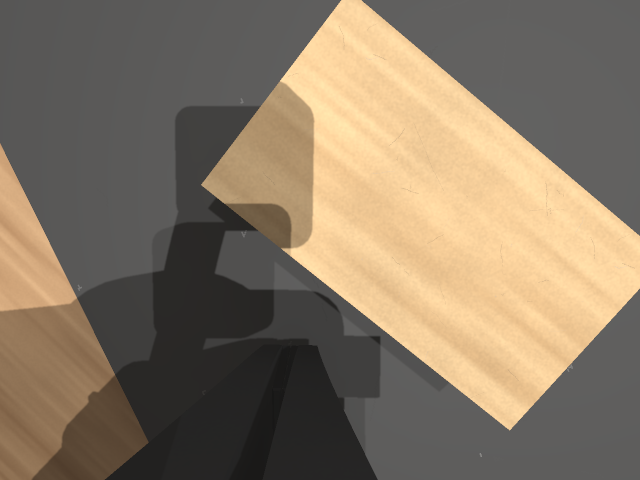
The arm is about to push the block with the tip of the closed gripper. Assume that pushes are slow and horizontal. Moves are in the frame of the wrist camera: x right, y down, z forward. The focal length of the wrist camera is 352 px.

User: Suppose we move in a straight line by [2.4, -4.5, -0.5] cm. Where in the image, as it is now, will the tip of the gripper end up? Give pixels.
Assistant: [371, 215]

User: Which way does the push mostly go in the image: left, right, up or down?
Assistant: up

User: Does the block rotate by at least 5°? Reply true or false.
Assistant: true
